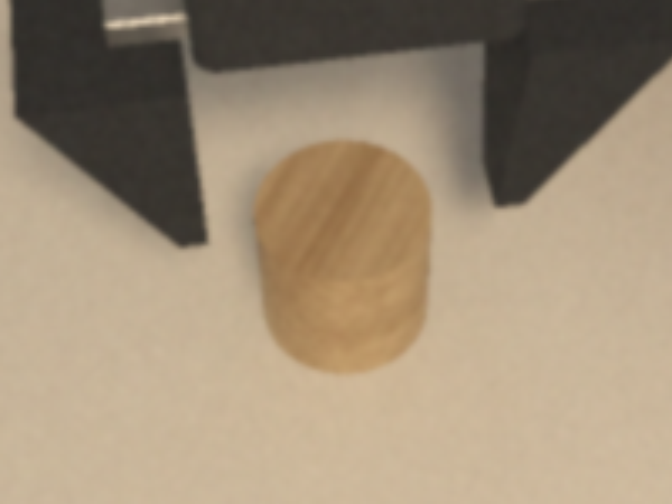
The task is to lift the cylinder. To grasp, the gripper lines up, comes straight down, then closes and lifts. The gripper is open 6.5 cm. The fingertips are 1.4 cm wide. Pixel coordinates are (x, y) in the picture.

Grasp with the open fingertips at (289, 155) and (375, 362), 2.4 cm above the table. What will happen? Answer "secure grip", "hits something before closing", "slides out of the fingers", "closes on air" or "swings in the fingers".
secure grip
